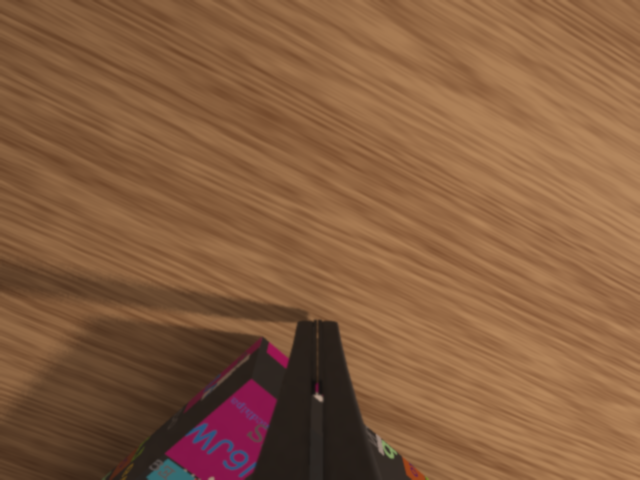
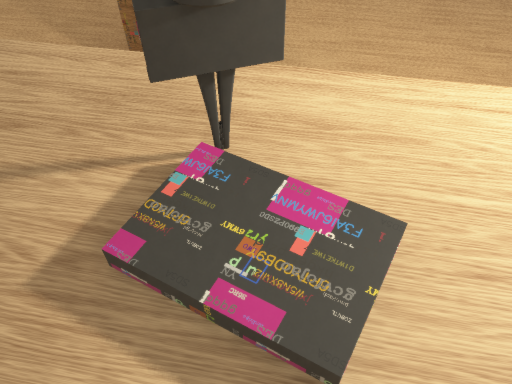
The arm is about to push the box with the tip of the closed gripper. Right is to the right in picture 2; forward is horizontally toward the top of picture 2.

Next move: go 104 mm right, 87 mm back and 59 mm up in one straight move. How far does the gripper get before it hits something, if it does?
All the way
